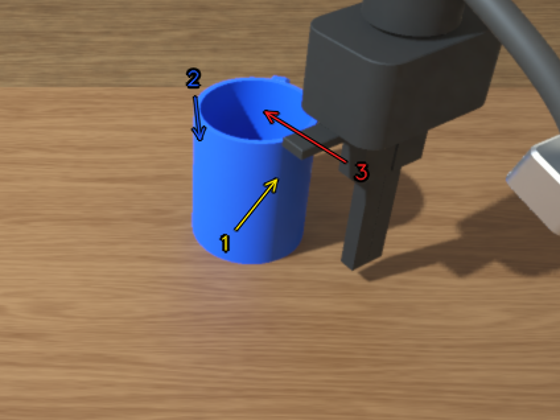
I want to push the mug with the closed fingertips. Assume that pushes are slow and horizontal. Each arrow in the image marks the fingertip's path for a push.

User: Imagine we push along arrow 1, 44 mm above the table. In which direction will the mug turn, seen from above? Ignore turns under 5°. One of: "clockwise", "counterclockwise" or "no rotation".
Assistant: counterclockwise

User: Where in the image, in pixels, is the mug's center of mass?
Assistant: [253, 173]

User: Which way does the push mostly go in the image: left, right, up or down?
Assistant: up

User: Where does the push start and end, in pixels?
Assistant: From [236, 229] to [276, 179]
